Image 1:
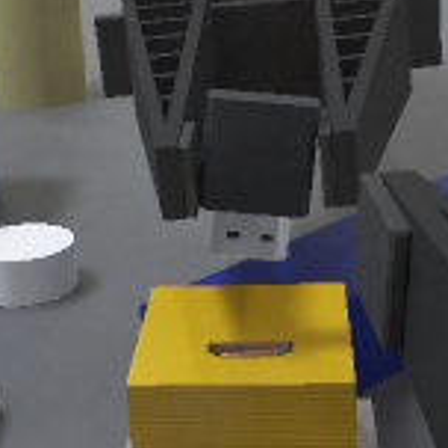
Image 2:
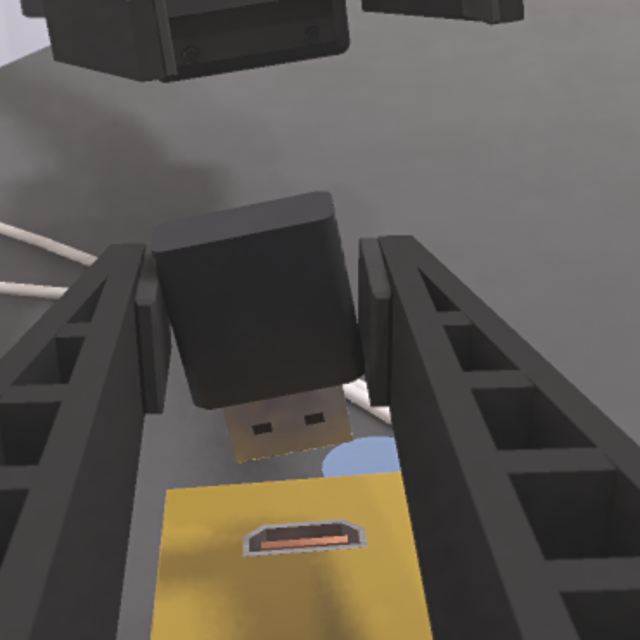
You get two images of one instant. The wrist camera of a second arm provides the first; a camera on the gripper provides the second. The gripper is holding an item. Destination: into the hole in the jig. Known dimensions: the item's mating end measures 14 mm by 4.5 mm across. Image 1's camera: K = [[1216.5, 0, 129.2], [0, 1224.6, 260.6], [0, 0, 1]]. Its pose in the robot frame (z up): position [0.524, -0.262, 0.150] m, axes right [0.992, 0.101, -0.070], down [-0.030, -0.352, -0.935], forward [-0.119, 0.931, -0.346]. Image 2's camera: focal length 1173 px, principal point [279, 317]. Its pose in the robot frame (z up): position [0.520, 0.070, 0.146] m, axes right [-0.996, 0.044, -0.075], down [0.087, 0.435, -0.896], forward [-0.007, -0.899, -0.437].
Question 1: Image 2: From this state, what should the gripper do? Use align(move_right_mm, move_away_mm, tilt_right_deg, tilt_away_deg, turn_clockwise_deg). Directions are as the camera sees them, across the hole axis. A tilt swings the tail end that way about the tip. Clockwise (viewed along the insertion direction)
align(0.2, 4.4, 7, 2, 0)
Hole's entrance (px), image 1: [250, 349]
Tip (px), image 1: [248, 255]
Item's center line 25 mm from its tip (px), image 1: [261, 122]
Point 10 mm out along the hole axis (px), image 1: [248, 300]
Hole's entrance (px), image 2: [304, 537]
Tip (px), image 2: [294, 442]
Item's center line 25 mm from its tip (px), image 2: [250, 257]
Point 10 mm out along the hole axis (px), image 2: [298, 472]
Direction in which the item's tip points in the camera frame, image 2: [0.20, 0.86, 0.46]
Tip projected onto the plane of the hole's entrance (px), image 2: [304, 558]
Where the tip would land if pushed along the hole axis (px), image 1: [251, 340]
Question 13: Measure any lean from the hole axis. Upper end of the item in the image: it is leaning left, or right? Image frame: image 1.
right
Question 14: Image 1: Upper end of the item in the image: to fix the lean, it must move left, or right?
left
